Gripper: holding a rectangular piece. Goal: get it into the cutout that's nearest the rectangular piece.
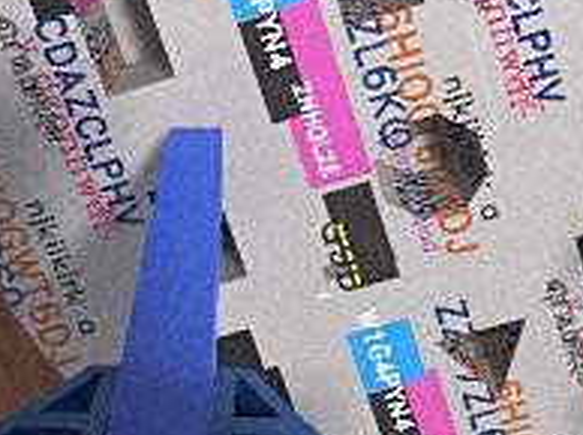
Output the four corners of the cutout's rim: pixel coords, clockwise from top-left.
(147, 192), (209, 174), (248, 276), (187, 293)
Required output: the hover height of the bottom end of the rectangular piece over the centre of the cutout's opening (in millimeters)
1 mm
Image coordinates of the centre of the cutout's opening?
(198, 235)
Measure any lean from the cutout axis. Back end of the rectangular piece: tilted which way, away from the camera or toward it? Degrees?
Toward the camera, 2°
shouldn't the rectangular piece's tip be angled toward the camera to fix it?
yes
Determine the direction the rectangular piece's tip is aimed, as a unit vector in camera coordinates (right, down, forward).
[-0.05, -0.23, 0.97]
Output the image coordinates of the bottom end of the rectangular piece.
(196, 177)
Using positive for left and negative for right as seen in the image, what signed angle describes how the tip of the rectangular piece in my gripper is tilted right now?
3°
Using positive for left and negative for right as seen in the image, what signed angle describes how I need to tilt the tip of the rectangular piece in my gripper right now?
-3°
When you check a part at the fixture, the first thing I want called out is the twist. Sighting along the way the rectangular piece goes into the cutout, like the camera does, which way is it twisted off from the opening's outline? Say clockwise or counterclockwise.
clockwise
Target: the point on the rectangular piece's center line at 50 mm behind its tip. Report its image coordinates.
(178, 334)
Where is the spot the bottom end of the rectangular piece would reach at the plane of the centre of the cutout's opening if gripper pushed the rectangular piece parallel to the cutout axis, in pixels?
(196, 175)
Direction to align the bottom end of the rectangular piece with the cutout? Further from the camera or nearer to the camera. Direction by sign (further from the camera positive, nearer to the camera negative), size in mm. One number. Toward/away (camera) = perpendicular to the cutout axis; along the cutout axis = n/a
12
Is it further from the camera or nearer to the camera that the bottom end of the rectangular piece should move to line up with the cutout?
further
